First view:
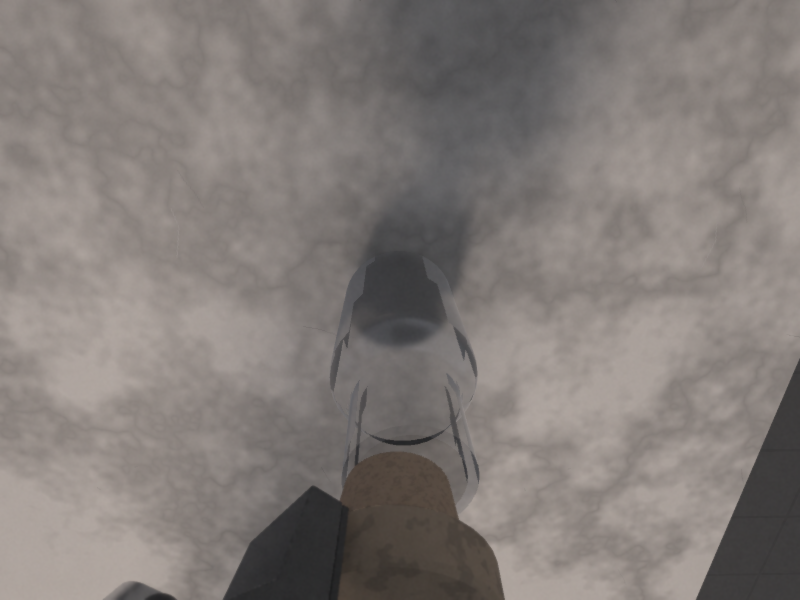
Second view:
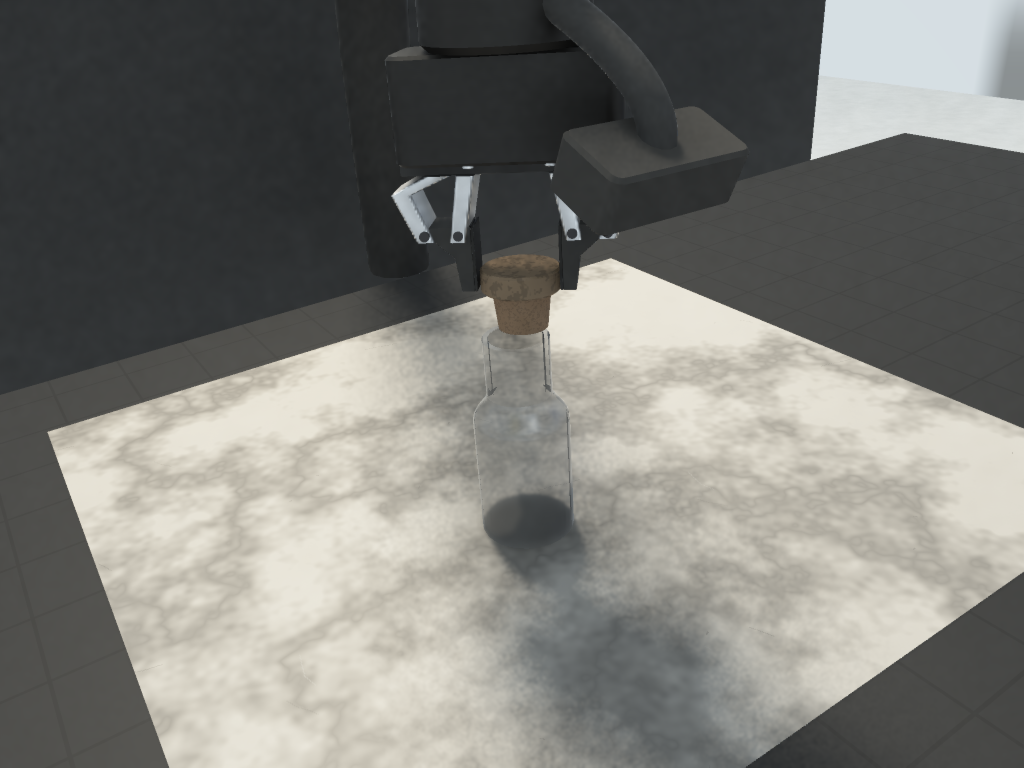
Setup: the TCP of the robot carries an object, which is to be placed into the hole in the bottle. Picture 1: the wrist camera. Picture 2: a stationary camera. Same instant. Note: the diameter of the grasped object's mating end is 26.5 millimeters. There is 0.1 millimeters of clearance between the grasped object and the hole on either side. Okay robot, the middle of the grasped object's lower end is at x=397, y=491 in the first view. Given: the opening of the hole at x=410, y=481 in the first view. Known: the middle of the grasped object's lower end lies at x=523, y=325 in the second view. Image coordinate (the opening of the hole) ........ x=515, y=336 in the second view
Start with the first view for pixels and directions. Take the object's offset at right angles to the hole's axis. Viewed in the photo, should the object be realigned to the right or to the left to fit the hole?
Right
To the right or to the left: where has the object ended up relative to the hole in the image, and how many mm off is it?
To the left, 3.1 mm
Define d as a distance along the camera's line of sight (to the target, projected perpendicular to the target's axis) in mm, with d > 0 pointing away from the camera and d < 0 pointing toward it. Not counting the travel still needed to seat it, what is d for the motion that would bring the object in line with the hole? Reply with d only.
2.5
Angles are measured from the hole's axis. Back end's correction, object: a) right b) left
a
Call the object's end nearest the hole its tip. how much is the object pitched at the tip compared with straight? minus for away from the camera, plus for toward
+2°
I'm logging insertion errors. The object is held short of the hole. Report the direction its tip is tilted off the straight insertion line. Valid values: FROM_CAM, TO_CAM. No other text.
TO_CAM
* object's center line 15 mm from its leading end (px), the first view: x=396, y=556
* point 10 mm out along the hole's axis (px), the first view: x=413, y=516
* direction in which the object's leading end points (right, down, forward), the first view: [0.01, -0.42, 0.91]
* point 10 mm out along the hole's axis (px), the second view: x=514, y=317
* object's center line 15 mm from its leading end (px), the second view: x=521, y=295
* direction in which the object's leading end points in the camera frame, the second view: [0.06, 0.90, 0.42]
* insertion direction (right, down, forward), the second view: [0.06, 0.88, 0.47]
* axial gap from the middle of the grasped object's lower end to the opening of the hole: 5.5 mm
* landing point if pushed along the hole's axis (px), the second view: x=524, y=336
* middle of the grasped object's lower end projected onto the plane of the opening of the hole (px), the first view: x=396, y=473
